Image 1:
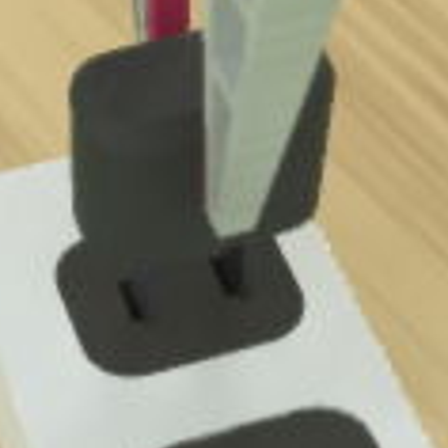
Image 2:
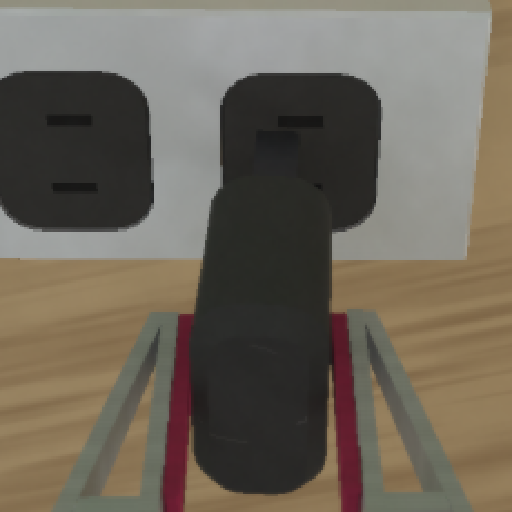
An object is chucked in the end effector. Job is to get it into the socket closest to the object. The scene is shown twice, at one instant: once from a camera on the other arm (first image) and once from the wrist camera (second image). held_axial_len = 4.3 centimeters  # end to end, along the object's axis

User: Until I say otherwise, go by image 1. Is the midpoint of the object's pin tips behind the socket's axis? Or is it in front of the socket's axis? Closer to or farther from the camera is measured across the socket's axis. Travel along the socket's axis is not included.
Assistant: In front
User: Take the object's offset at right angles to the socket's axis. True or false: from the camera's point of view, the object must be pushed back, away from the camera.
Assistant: True
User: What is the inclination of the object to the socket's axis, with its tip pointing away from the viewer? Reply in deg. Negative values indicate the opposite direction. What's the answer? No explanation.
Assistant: 2
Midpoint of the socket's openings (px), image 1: (178, 288)
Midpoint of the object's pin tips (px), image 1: (190, 295)
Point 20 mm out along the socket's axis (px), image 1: (181, 186)
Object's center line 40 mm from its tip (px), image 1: (202, 85)
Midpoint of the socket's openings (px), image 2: (300, 155)
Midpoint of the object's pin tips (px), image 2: (277, 168)
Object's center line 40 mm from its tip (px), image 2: (259, 398)
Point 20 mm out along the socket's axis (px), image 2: (301, 253)
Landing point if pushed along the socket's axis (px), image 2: (277, 157)
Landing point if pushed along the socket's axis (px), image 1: (190, 306)
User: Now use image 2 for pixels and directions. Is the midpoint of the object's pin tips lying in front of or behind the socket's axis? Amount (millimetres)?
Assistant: Behind, 0.3 mm
